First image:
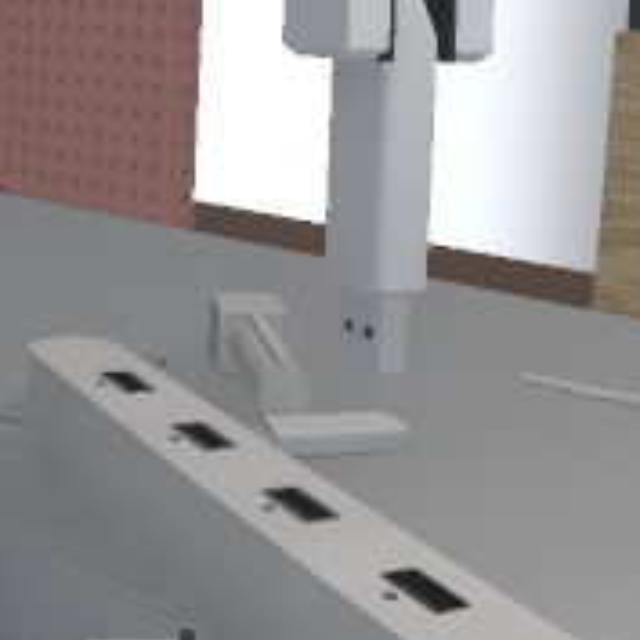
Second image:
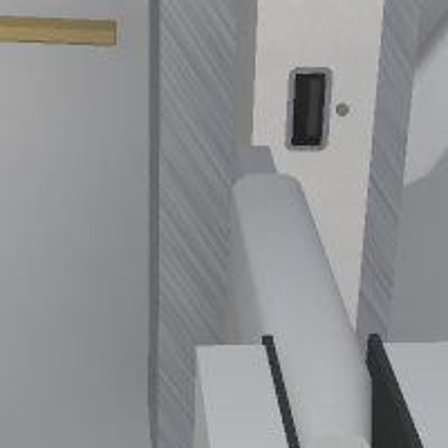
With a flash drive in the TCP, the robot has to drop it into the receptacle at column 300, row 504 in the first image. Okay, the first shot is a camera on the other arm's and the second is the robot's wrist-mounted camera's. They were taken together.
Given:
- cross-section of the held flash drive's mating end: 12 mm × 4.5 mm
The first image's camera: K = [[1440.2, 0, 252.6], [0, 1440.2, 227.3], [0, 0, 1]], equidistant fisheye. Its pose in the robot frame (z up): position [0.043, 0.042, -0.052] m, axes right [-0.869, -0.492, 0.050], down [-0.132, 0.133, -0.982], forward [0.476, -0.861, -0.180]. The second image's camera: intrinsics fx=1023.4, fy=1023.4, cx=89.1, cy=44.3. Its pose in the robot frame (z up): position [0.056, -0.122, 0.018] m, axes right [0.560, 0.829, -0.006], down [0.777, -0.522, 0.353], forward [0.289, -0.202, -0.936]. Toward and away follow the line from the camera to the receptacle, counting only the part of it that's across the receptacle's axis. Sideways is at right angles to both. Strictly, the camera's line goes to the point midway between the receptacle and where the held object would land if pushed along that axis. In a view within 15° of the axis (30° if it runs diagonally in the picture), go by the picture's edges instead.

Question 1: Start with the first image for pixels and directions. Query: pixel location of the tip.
(369, 365)
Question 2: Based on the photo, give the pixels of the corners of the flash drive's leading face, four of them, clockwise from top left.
(334, 357), (360, 355), (405, 373), (378, 376)
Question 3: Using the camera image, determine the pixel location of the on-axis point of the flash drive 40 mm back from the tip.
(382, 88)
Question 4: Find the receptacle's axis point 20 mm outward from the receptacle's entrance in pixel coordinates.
(308, 370)
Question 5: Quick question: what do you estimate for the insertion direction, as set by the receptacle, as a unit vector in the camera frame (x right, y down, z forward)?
[-0.05, 0.98, 0.18]
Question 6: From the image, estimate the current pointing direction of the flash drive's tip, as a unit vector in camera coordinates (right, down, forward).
[-0.03, 0.99, 0.15]
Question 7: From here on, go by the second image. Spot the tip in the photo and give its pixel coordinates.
(250, 182)
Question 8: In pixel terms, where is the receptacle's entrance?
(308, 109)
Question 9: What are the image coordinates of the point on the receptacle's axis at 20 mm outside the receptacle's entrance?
(337, 170)
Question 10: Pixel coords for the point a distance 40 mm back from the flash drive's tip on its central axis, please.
(305, 382)
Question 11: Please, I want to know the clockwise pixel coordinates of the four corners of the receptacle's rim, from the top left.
(295, 73), (326, 73), (321, 145), (291, 145)
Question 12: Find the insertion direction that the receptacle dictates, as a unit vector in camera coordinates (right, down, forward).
[0.01, -0.35, 0.94]
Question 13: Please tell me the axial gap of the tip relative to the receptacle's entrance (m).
0.0191 m
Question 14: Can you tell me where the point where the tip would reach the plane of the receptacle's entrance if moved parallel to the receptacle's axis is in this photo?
(233, 124)
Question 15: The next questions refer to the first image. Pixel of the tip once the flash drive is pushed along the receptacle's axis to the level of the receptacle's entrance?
(360, 488)
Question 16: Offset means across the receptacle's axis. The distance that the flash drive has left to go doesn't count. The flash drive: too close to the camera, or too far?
Too far
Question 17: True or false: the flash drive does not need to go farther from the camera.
True
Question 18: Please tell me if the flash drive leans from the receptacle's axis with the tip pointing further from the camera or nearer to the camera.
Nearer
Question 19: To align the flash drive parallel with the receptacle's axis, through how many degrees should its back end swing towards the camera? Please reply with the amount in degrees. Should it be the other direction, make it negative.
2
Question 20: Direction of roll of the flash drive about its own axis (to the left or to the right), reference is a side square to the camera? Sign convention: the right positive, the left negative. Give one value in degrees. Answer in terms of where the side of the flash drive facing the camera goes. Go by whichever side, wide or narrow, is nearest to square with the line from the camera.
33
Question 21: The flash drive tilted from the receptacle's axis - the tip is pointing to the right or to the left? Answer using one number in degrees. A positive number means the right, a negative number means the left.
1
